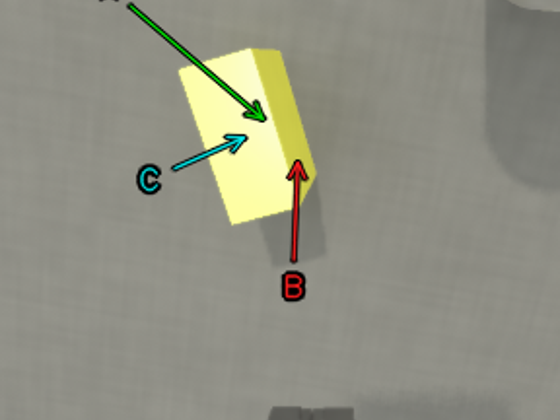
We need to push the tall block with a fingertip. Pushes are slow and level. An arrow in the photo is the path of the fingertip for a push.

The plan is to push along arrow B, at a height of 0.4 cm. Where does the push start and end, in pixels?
From (293, 260) to (297, 162)

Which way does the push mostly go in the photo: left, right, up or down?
up

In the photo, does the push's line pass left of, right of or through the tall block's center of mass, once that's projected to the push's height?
Right of it

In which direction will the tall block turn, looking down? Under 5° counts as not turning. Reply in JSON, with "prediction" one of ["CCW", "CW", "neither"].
{"prediction": "CCW"}
